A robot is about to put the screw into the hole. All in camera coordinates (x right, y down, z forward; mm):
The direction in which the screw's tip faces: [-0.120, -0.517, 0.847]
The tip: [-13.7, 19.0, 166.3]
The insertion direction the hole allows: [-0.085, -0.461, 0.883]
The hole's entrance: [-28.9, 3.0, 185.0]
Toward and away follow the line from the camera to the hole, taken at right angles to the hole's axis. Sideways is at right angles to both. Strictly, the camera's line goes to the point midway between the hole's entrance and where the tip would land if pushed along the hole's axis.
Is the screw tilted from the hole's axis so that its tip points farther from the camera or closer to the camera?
closer
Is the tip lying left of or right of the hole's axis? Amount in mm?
right, 14 mm
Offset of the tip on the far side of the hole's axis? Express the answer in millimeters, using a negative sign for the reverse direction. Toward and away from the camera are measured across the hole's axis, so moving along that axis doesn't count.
+4
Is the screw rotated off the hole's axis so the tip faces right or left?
left
